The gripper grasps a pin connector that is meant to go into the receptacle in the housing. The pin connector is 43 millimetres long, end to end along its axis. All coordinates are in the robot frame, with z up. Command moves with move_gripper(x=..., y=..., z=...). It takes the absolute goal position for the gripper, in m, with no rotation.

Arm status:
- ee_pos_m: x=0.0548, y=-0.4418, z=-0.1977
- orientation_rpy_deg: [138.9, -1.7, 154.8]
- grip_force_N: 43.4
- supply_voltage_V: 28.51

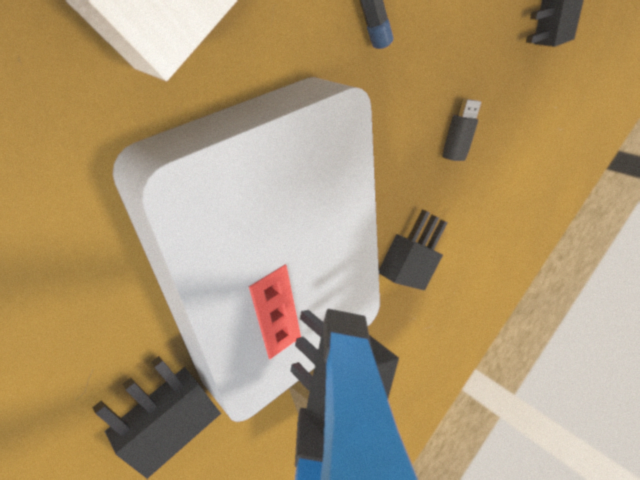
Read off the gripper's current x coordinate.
0.0548 m
